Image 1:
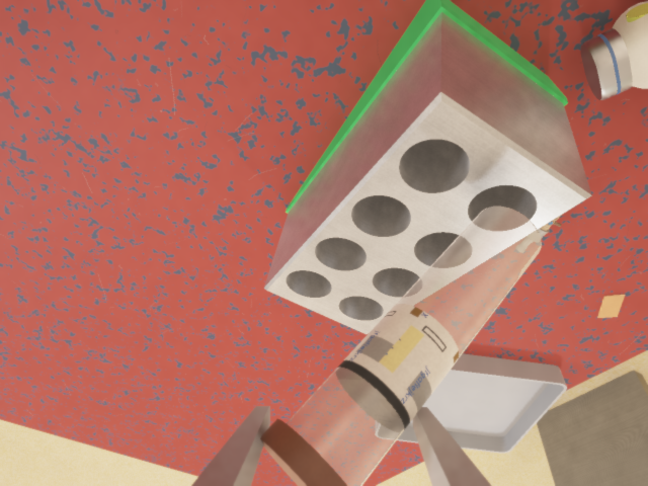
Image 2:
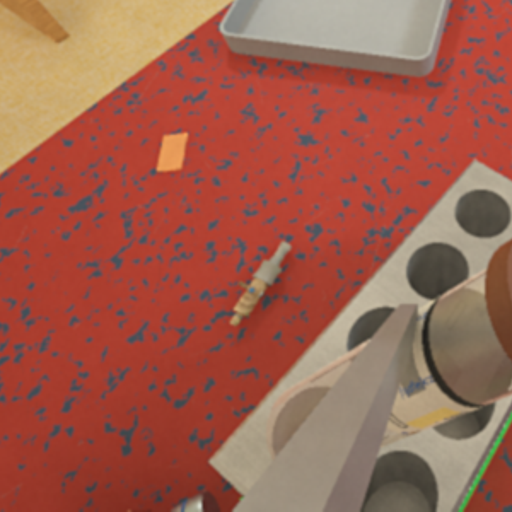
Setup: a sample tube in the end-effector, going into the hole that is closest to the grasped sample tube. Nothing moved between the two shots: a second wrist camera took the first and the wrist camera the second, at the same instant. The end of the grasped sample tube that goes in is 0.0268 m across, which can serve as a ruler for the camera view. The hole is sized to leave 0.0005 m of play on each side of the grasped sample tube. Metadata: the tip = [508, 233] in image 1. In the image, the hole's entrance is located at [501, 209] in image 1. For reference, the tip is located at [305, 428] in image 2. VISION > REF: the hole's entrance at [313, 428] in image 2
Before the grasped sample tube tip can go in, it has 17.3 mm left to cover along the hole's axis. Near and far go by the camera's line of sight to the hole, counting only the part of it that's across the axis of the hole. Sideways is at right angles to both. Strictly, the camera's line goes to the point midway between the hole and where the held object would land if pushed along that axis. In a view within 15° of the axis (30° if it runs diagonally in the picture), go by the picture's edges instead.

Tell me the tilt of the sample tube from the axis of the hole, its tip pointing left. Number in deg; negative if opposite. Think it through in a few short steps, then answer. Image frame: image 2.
Tip at [305, 428]
50 mm back along its center line: [389, 385]
If it were straight, that would be at [284, 375]
The difference has a component of 95.0 px right
At about 4.11 px/mm, that's 95.0 / 4.11 = 23.1 mm
Its rear end leans asin(23.1 / 50) = 28° that way, so its tip points left
Answer: 28

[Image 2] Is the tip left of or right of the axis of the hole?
Left

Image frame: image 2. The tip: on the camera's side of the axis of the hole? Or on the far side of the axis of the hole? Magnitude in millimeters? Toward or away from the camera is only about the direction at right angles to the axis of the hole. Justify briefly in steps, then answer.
Image 2: tip at [305, 428], hole at [313, 428]
Image 1: tip at [508, 233], hole at [501, 209]
Let g be the gap along the axis, d the offset away from image 2's camera, and s the offset to the right in image 2
s ≈ -2.3 mm
In image 2 it looks 1.4 mm out along the axis: 0.27 g + 0.96 d + 0.02 s = 1.4
In image 1 it looks 9.6 mm out along the axis: 0.71 g + 0.68 d + 0.17 s = 9.6
Solving: g = 17.3 mm, d = -3.4 mm
Answer: Camera's side, 3.4 mm
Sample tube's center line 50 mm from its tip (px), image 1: [437, 317]
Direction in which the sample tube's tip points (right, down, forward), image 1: [0.67, -0.60, 0.44]
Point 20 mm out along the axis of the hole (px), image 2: [307, 411]
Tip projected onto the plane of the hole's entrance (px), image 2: [310, 441]
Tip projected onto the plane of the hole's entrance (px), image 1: [504, 202]
